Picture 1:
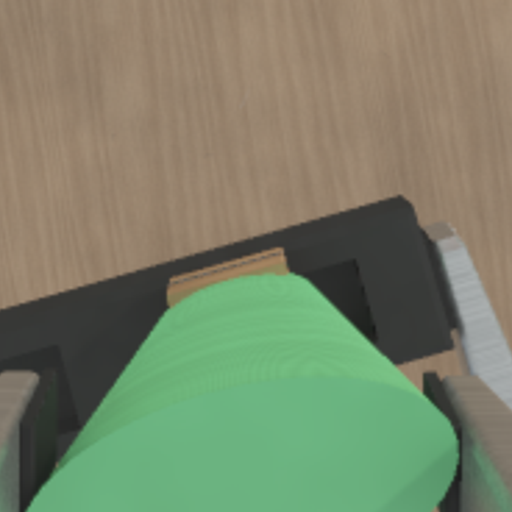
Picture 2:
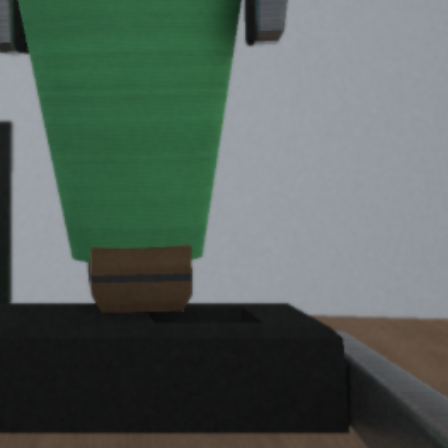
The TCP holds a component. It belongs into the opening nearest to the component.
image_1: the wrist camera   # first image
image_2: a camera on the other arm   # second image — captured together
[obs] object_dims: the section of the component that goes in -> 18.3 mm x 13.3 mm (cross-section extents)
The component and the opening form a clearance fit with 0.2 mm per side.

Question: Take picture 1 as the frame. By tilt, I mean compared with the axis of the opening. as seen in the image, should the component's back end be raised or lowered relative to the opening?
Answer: it should be raised.
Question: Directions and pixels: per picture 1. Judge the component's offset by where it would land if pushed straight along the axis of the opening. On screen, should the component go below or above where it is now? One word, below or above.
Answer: below
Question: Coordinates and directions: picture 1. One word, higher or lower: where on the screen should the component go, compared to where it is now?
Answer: lower
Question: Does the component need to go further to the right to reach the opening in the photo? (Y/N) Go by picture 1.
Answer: Y
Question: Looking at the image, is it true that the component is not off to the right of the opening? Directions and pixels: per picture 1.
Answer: Yes
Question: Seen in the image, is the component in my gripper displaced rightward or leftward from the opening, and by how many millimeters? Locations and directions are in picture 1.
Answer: Leftward, 11.8 mm
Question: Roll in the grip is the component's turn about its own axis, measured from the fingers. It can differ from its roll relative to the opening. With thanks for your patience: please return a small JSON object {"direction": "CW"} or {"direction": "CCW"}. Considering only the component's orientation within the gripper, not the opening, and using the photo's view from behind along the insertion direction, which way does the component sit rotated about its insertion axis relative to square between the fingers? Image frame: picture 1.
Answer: {"direction": "CCW"}
